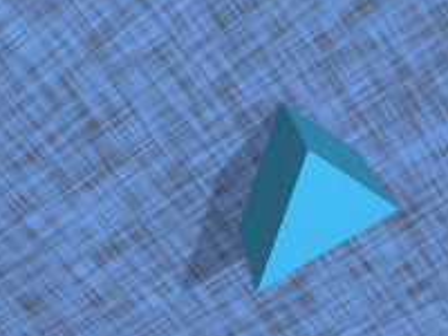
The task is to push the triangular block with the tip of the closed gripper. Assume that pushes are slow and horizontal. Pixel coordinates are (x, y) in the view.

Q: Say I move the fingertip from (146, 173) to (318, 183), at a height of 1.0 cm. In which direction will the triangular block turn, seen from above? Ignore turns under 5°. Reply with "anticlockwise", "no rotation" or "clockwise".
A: anticlockwise
